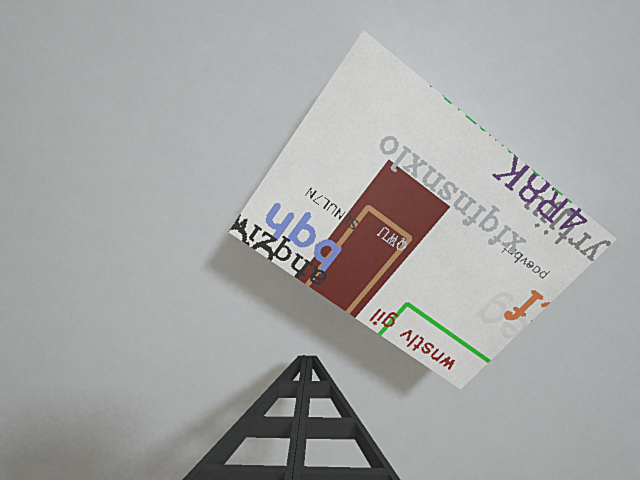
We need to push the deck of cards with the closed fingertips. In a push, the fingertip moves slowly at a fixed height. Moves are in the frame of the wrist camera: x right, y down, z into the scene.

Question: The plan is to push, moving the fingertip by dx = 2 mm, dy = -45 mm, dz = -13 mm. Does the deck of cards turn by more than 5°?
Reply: Yes.

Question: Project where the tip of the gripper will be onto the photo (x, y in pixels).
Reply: [313, 242]

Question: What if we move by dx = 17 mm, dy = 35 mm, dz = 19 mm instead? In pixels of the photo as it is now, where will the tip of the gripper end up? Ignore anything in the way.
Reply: [348, 427]

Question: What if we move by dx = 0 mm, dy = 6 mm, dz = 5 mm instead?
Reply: [308, 372]

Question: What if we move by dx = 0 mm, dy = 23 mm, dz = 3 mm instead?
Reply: [307, 417]

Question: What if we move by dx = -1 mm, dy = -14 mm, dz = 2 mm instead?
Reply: [305, 323]
